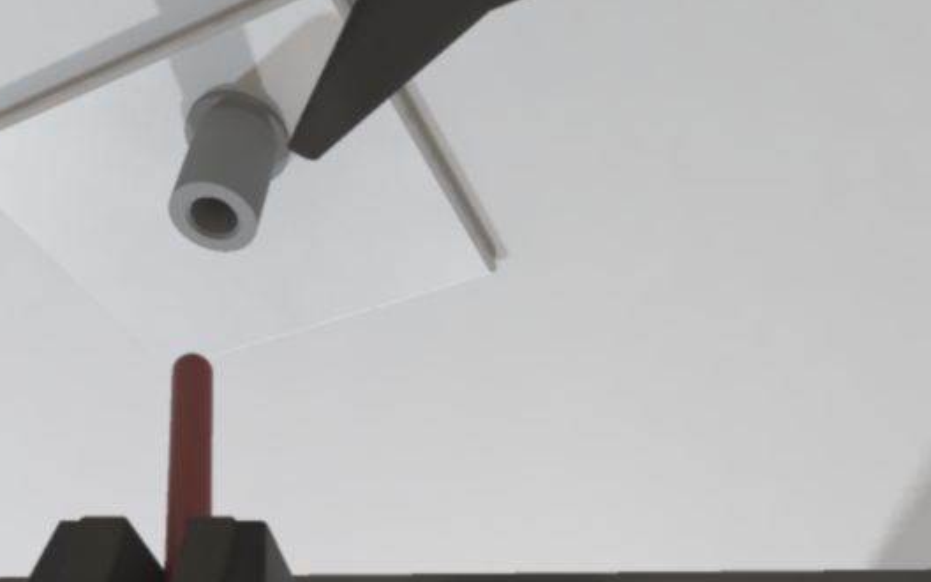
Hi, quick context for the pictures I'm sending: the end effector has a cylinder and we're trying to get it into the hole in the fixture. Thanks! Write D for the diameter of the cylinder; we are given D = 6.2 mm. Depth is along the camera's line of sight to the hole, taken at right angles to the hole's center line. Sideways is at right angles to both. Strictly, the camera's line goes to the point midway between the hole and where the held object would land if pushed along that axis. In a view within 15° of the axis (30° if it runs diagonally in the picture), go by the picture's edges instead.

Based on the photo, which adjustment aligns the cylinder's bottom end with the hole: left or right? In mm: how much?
Left, 3.4 mm

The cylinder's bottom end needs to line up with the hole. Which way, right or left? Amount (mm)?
Left, 3.4 mm

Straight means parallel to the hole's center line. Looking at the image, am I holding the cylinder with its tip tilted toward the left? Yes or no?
Yes

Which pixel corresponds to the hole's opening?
(213, 218)

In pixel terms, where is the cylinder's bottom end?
(193, 357)

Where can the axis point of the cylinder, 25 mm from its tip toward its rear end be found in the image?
(189, 491)

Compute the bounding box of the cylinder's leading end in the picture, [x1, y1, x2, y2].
[183, 352, 202, 363]

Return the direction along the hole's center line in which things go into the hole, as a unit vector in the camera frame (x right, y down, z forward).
[0.04, -0.83, 0.56]

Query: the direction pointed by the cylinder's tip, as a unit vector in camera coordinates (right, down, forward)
[-0.15, -0.85, 0.51]

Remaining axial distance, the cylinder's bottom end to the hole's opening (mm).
31.3 mm

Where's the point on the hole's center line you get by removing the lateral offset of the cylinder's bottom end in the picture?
(170, 351)

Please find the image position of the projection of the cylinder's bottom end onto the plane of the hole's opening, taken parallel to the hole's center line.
(232, 224)

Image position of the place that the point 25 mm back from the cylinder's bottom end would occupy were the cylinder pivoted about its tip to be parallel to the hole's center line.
(153, 488)
